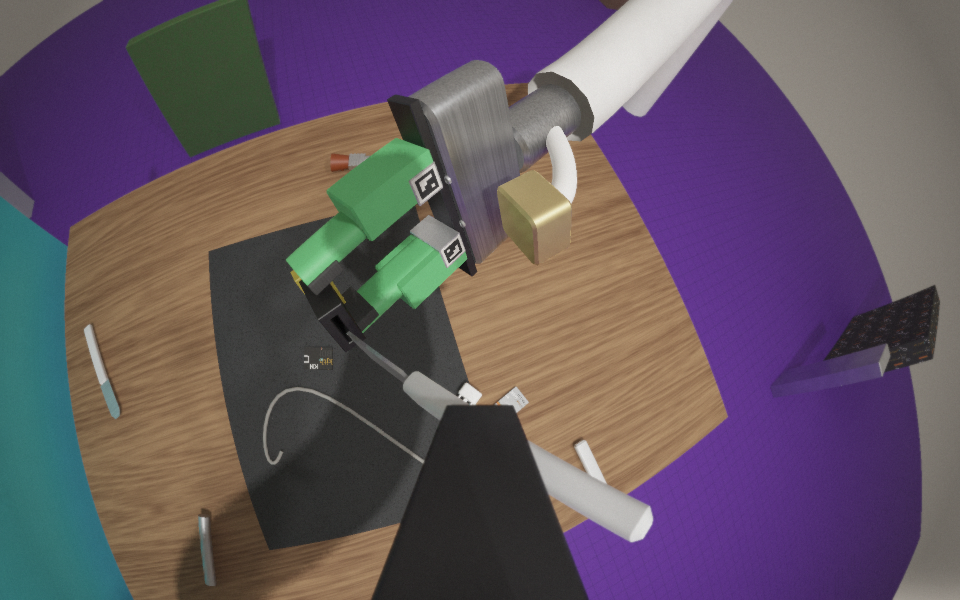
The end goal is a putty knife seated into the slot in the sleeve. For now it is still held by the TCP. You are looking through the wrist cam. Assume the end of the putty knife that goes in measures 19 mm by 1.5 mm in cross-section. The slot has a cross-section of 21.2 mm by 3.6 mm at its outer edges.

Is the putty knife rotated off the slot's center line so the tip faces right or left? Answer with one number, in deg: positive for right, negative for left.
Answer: -11

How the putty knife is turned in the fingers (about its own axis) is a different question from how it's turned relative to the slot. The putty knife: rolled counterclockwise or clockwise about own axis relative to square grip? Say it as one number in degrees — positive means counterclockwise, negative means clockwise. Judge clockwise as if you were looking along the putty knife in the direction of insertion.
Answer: 13

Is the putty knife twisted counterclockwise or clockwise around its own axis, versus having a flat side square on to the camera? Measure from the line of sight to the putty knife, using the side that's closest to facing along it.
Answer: Clockwise

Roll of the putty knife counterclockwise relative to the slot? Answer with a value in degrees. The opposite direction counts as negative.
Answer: 5

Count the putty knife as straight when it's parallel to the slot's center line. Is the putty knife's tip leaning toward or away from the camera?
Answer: It's leaning away from the camera.

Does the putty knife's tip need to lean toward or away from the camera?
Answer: It needs to lean toward the camera.

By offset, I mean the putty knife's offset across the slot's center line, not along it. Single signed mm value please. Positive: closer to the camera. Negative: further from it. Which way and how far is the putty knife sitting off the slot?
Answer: 4.1

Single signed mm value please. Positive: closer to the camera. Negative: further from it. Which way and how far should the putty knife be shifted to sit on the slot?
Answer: -4.1

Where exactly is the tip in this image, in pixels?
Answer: [352, 339]

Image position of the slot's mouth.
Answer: [343, 329]

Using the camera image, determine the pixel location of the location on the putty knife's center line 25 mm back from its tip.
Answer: [380, 360]

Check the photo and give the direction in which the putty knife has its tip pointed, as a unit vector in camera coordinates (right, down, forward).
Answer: [-0.70, -0.25, 0.67]

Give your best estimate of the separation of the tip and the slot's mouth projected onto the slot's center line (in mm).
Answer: 11.6 mm

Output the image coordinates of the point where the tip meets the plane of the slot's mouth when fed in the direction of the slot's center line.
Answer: [343, 323]

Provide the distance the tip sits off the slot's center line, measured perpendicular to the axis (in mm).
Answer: 4.4 mm

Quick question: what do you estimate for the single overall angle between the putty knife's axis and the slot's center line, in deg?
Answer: 21°
